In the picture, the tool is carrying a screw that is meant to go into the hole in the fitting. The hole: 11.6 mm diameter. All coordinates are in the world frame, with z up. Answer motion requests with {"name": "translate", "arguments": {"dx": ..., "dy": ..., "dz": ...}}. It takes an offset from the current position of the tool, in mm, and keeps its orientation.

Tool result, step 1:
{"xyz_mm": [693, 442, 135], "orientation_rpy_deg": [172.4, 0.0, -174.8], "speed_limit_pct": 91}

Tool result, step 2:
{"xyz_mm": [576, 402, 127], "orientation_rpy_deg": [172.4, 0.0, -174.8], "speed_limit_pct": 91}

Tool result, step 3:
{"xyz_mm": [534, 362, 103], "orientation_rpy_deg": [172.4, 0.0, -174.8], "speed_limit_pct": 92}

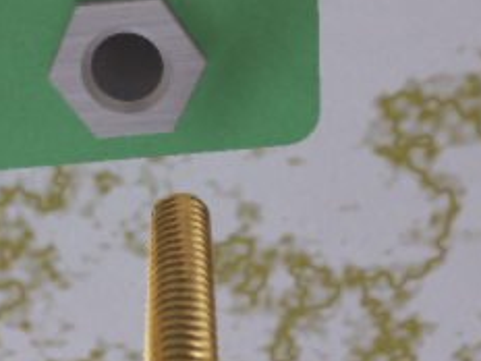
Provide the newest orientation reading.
[172.4, 0.0, -174.8]
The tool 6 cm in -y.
{"name": "translate", "arguments": {"dx": 0, "dy": -60, "dz": 0}}
